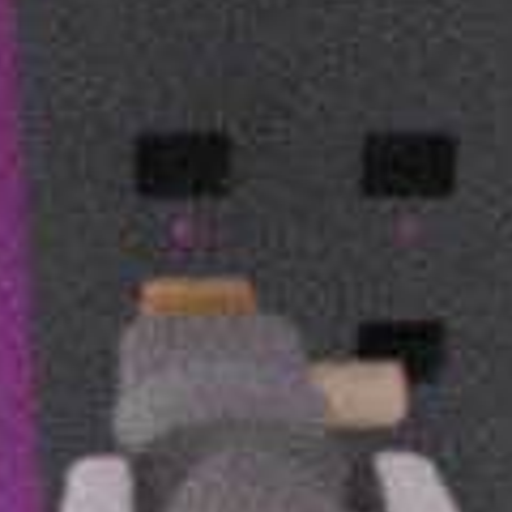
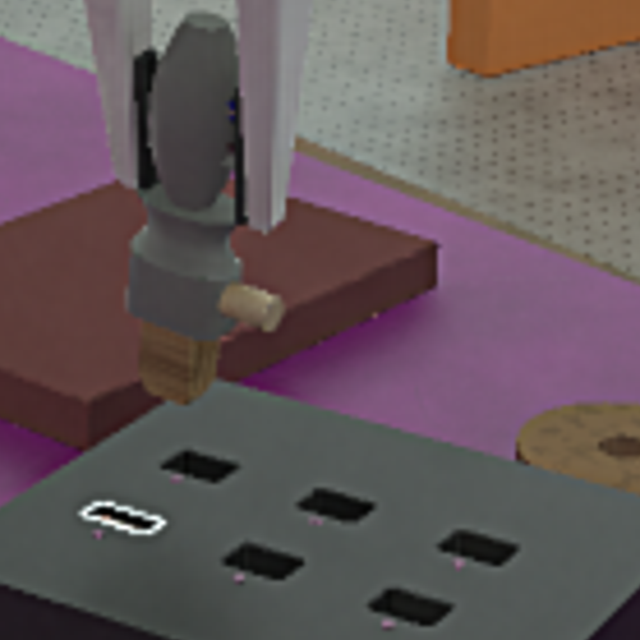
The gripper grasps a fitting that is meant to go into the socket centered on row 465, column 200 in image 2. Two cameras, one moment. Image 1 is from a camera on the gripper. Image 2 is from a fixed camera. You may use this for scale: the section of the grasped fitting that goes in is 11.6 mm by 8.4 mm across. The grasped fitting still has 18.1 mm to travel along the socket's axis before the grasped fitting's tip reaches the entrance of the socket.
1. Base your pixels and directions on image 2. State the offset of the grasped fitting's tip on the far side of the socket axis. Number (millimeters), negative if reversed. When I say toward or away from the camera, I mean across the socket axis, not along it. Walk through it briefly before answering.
Image 2: tip at (175, 392), socket at (200, 465)
Image 1: tip at (193, 303), socket at (183, 168)
Let g be the gap along the axis, d the offset away from image 2's camera, and s the offset to the right in image 2
s ≈ -4.7 mm
In image 2 it looks 12.3 mm out along the axis: 0.9 g + 0.43 d = 12.3
In image 1 it looks 14.9 mm out along the axis: 0.28 g - 0.83 d - 0.48 s = 14.9
Solving: g = 18.0 mm, d = -9.1 mm
Answer: -9.1
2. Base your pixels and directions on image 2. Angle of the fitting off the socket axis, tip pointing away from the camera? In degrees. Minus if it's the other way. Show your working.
If it were straight, the fitting would be seen about 66° from end-on
It's seen about 60° from end-on
Its tail end leans 66 - 60 = 6° towards the camera, so its tip points away from the camera
Answer: 6
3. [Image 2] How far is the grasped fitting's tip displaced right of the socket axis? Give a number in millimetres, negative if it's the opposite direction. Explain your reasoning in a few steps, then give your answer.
Tip at (175, 392), socket at (200, 465)
Gap along the axis ≈ 18.1 mm
Pushed straight in, it lands at (172, 488)
Its miss has a component of 26.9 px left
Scale that way ≈ 5.74 px/mm
Offset = 26.9 / 5.74 = 4.7 mm
Answer: -4.7
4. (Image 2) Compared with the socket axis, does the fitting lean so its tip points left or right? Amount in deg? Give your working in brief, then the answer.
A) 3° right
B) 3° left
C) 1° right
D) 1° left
Tip at (175, 392)
50 mm back along its center line: (197, 127)
If it were straight, that would be at (182, 115)
The difference has a component of 15.1 px right
At about 6.07 px/mm, that's 15.1 / 6.07 = 2.5 mm
Its tail end leans asin(2.5 / 50) = 3° that way, so its tip points left
Answer: B
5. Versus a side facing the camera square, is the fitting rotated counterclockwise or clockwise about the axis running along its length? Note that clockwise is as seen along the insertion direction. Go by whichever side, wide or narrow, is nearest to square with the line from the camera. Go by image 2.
clockwise
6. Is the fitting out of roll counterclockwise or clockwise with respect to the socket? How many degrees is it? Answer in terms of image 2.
clockwise, 2°
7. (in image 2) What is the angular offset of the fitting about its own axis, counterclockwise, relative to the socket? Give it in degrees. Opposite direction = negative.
-2
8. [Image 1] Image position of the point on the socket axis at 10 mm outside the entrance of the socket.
(184, 193)
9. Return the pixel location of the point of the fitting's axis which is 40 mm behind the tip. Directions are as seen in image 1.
(243, 499)
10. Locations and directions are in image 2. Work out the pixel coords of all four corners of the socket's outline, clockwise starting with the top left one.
(158, 466), (185, 448), (241, 465), (215, 483)
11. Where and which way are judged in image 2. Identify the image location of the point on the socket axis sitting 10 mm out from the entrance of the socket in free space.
(201, 413)
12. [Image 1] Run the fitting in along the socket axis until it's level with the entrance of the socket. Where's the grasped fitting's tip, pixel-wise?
(190, 248)
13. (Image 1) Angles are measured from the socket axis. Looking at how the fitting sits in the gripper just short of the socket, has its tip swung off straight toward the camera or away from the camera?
Its tip has swung 3° toward the camera.
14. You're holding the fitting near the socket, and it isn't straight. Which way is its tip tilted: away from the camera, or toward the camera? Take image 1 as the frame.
toward
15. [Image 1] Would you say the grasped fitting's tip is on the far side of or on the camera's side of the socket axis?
far side
